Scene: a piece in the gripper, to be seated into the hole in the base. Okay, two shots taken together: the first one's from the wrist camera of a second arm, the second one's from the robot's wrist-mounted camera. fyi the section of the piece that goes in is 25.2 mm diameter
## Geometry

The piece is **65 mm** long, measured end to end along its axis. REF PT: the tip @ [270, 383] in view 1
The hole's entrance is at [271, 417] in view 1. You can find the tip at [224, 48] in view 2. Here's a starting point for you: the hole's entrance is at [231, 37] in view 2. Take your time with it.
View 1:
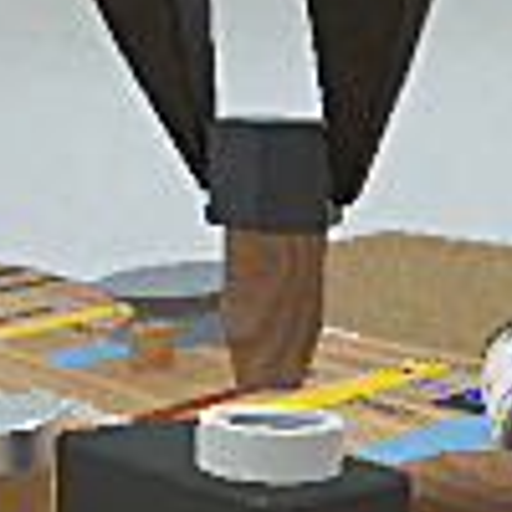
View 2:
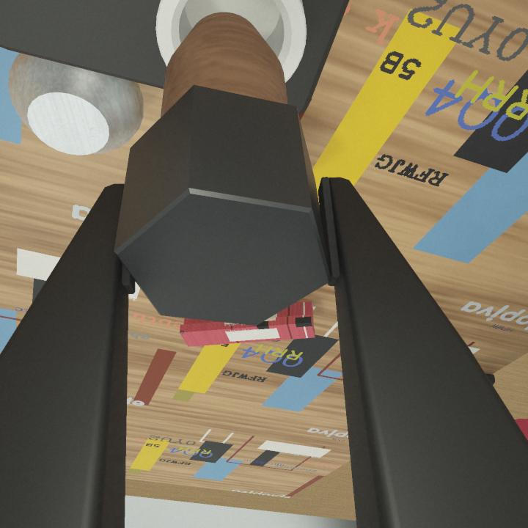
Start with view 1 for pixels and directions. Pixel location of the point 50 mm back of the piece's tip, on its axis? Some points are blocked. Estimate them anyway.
[276, 181]
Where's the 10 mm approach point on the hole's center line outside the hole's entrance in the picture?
[273, 377]
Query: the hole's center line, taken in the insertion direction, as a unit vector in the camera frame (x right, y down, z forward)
[-0.06, 0.99, 0.14]
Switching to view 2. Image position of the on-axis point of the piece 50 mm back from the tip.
[226, 201]
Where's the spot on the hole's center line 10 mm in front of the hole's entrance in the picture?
[230, 55]
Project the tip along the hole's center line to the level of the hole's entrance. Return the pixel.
[225, 33]
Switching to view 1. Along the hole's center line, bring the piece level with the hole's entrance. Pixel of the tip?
[268, 416]
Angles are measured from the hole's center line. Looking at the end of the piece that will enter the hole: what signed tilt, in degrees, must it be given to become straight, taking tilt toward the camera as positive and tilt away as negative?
5°
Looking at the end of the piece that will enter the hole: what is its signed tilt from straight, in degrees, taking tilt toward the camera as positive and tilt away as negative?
-5°
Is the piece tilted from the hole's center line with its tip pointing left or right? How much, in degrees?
Right, 1°
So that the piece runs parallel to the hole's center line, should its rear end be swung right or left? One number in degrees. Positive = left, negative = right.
-1
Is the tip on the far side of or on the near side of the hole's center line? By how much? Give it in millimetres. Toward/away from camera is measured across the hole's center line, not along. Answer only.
Far side, 1.5 mm
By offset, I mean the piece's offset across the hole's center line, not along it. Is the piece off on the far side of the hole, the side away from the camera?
Yes
